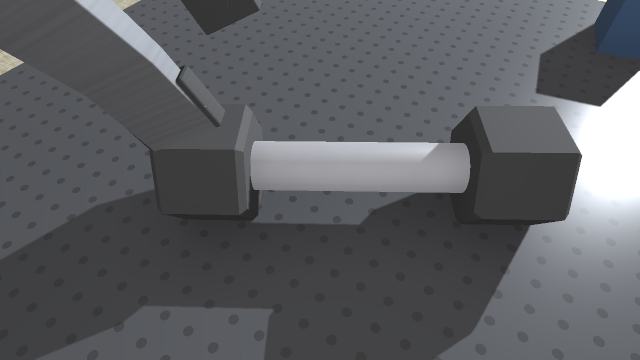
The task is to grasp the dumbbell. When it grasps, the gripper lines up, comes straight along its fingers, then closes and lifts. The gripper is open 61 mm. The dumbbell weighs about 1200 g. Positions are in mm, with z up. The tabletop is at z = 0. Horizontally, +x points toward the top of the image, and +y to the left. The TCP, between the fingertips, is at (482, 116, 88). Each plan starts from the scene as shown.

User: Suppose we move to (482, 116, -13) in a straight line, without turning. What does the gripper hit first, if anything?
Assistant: The dumbbell

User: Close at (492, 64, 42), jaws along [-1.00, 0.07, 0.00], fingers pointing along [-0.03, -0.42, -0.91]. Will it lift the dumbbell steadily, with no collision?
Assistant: No.

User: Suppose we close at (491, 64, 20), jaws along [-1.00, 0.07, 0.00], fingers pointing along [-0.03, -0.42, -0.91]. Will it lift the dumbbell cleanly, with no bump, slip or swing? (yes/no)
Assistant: yes

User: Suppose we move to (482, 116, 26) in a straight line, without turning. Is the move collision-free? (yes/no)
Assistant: no

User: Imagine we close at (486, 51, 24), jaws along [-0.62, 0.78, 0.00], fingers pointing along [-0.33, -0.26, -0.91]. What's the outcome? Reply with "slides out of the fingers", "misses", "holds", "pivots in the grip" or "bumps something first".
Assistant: bumps something first

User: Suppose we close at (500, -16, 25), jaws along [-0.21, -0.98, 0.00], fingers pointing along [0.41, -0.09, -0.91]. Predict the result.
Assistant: A finger hits the dumbbell on the way in.

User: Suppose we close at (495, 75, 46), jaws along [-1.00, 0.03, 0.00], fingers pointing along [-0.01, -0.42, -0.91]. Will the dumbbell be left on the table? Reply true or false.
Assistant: true

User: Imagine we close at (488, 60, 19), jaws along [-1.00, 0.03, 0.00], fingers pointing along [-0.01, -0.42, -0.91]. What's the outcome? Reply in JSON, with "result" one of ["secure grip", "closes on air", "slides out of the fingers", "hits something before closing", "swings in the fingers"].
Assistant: {"result": "secure grip"}

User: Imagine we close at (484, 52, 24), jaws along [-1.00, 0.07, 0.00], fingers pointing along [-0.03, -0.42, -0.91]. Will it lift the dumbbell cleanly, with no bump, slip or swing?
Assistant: Yes.

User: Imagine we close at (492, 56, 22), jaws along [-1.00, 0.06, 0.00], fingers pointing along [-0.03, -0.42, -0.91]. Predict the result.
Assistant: It's held firmly, and lifts cleanly.
